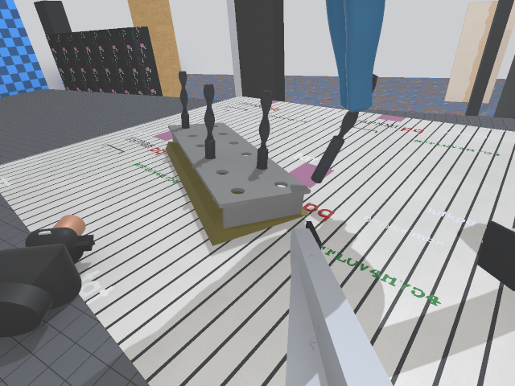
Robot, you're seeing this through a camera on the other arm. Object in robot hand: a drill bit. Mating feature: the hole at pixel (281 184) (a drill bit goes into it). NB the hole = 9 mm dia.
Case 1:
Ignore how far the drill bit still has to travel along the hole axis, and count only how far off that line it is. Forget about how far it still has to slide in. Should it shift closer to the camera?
Yes
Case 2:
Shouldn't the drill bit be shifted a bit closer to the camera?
Yes
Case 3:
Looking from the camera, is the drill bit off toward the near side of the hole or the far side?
Far side
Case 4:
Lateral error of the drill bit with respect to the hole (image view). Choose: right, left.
Right
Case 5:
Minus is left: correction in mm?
-23.4 mm
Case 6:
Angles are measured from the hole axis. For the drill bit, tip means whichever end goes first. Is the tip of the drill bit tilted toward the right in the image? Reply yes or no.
no
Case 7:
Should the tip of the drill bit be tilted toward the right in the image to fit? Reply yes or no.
yes
